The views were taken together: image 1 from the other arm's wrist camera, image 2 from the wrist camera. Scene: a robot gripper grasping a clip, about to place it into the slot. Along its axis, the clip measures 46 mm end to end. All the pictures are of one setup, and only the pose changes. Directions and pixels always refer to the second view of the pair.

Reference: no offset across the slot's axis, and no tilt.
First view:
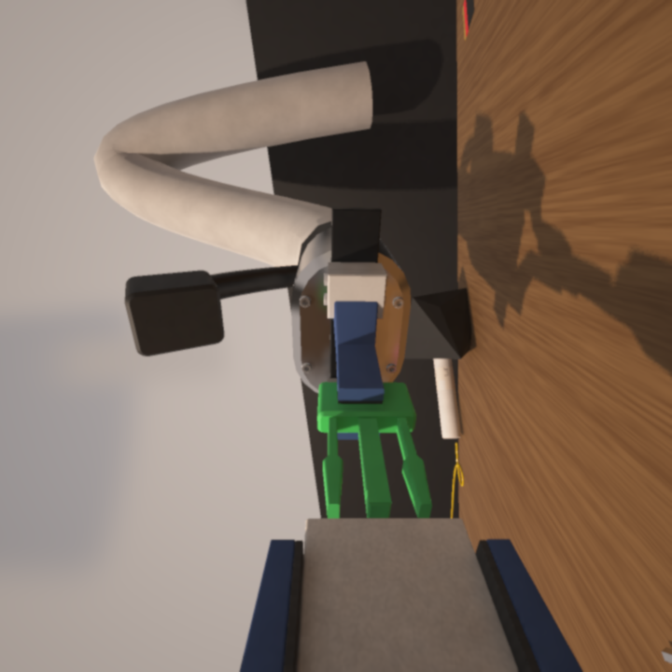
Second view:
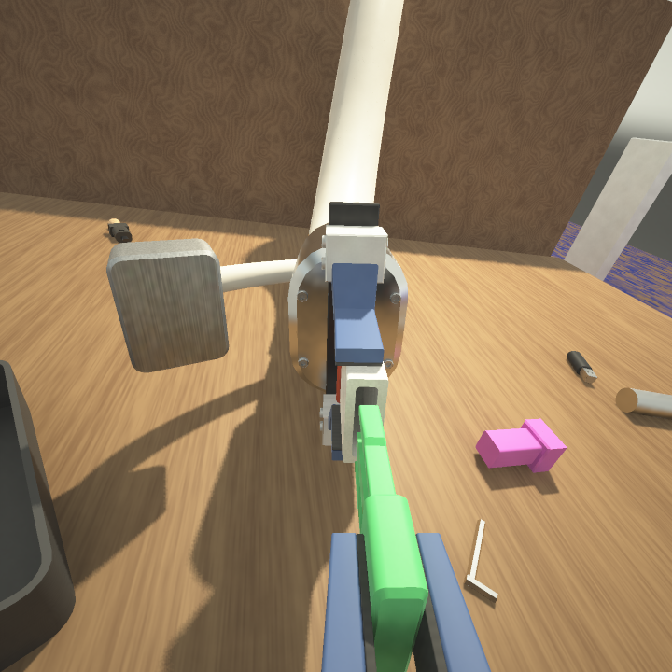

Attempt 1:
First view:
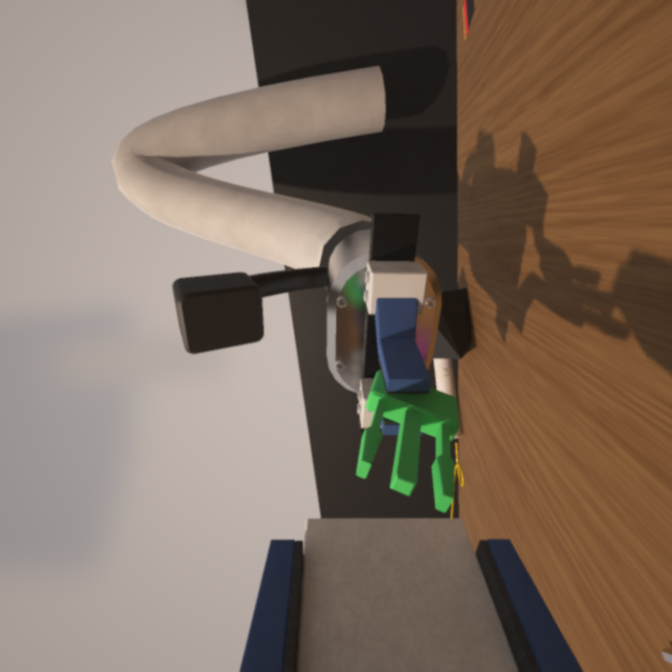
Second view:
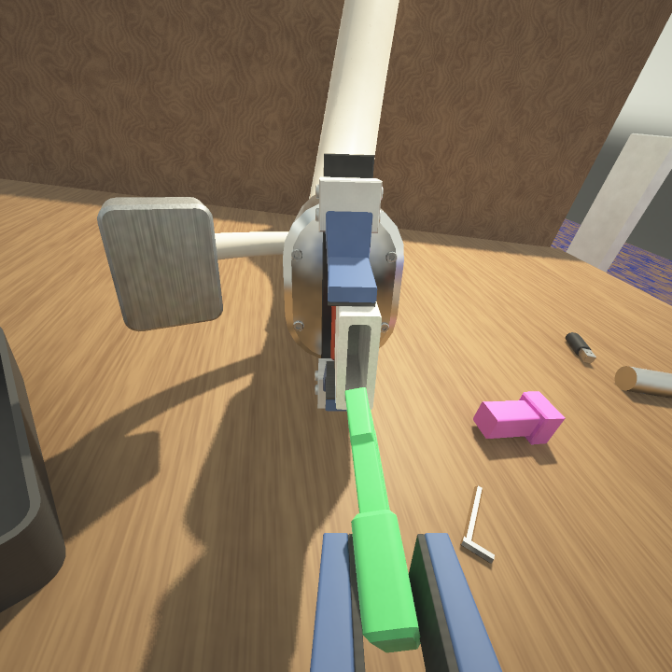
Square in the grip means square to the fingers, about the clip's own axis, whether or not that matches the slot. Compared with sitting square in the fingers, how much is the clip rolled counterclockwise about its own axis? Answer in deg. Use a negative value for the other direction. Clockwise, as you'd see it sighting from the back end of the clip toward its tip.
13
